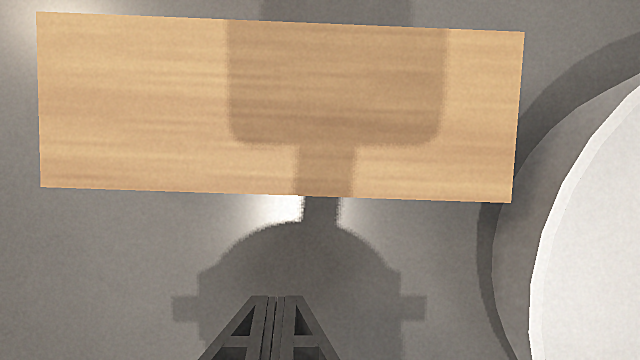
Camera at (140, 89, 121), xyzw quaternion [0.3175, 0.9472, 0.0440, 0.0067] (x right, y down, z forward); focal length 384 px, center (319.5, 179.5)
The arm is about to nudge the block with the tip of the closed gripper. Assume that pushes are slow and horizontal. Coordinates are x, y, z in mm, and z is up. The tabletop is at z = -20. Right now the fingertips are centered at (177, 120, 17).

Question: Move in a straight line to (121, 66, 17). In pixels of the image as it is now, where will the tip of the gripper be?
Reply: (321, 35)

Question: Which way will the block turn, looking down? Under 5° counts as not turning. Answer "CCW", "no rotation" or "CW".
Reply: CCW
